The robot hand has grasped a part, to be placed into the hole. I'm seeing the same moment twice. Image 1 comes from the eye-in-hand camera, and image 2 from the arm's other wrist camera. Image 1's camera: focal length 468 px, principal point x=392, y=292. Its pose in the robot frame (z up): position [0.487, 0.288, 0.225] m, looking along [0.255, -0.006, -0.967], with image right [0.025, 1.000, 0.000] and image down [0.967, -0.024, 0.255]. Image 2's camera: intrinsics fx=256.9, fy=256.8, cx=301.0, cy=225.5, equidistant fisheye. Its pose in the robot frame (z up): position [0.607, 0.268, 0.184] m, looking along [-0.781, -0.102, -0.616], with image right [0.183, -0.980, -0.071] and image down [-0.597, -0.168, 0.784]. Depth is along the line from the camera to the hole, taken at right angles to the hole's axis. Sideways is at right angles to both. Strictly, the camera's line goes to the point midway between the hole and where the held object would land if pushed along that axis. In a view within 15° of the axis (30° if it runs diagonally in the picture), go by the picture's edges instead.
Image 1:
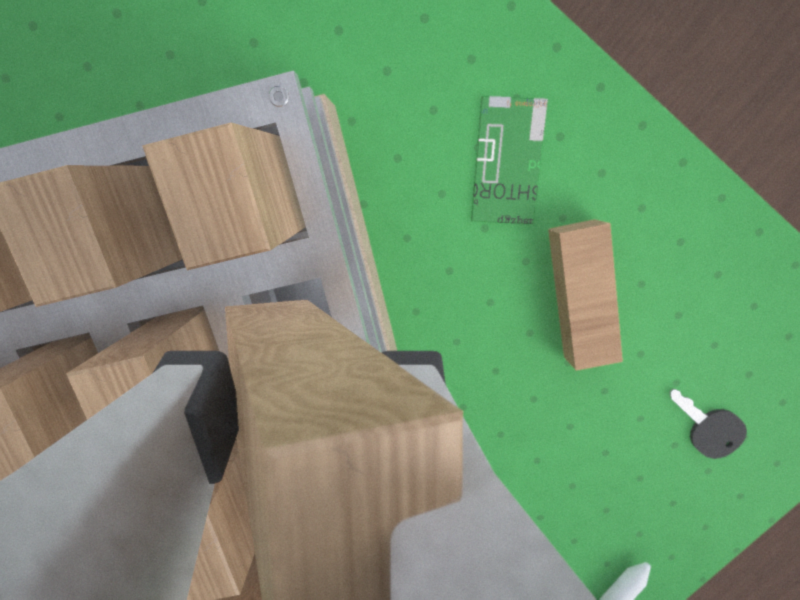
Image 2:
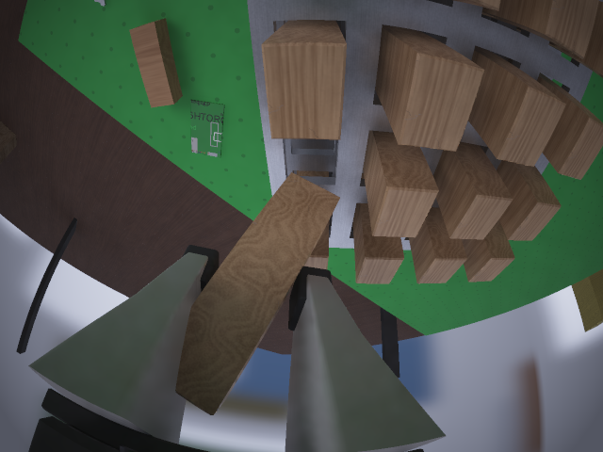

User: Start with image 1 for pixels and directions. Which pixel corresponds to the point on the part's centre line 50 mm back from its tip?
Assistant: x=312, y=438

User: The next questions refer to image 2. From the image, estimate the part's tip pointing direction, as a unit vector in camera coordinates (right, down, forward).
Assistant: [0.45, -0.72, 0.53]

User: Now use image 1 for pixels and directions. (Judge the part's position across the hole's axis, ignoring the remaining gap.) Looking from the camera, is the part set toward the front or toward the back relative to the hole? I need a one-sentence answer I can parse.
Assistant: It is set toward the front.

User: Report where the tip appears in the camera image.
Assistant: x=270, y=356

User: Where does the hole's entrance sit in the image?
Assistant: x=296, y=336

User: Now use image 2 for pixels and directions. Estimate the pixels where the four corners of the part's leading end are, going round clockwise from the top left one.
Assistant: x=293, y=173, x=338, y=196, x=320, y=232, x=284, y=213

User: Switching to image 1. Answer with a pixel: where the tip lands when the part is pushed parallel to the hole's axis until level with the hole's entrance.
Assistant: x=291, y=323

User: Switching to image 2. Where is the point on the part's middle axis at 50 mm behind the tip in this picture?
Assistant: x=239, y=313

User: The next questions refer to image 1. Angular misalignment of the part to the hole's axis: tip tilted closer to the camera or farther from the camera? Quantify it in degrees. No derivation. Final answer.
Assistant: farther, 17°

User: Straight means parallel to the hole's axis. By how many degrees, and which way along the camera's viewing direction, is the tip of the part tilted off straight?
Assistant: 17° away from the camera

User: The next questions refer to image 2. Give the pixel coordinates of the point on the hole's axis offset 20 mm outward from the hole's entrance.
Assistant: x=308, y=187

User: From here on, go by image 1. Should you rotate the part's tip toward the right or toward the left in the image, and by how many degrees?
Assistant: Toward the right, 15°

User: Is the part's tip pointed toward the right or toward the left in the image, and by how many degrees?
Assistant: Toward the left, 15°

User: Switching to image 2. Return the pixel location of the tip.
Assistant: x=308, y=205

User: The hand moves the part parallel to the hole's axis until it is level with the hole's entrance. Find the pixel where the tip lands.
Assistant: x=311, y=165

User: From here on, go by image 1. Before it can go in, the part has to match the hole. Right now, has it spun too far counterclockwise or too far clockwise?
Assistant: clockwise

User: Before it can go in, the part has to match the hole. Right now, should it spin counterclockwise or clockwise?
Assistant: counterclockwise

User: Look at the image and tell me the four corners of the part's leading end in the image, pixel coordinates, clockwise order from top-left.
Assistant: x=227, y=308, x=304, y=302, x=308, y=400, x=235, y=412

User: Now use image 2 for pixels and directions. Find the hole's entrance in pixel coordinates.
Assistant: x=310, y=158

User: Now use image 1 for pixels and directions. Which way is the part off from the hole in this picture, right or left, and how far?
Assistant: Left, 3.3 mm

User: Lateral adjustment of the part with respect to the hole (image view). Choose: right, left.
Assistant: Right

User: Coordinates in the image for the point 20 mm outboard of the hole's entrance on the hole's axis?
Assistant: x=281, y=362
